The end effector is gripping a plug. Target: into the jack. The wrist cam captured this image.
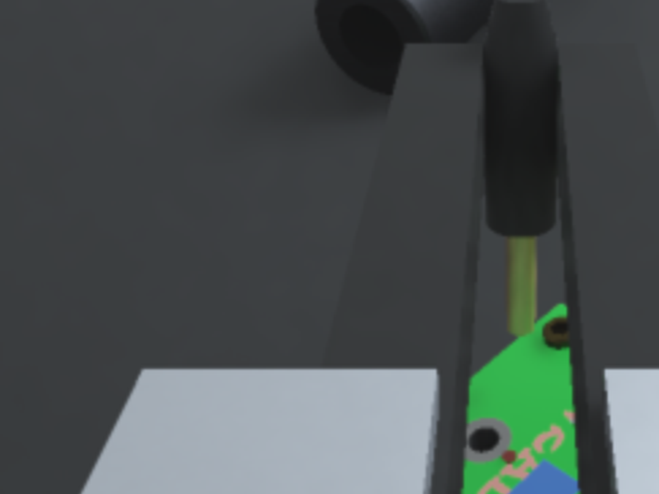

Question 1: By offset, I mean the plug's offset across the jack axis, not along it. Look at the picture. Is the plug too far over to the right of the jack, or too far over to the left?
right

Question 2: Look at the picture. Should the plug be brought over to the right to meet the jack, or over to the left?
left

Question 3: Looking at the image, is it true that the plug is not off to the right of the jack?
No

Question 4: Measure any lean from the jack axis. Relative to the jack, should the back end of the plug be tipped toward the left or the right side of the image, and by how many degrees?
Toward the left side, 10 degrees

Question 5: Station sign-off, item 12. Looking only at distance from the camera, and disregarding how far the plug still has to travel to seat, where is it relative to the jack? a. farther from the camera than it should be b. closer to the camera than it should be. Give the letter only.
a

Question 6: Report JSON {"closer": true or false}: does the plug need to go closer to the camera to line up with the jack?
{"closer": true}

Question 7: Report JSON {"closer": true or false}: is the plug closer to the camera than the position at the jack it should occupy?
{"closer": false}

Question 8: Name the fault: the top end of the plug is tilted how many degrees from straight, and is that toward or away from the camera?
6 degrees away from the camera
